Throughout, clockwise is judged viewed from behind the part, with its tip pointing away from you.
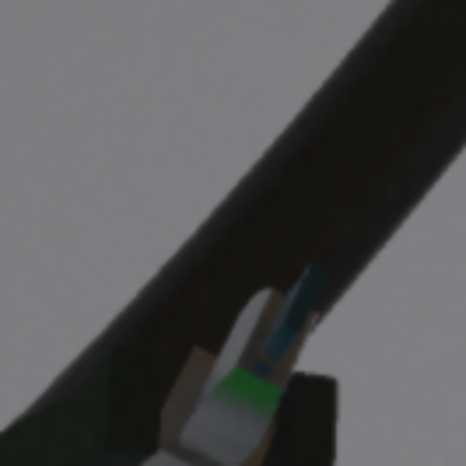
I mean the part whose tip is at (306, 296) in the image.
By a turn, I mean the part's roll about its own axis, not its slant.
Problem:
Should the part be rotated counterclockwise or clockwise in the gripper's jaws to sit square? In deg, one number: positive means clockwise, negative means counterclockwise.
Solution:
22
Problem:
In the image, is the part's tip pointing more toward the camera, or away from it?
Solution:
toward
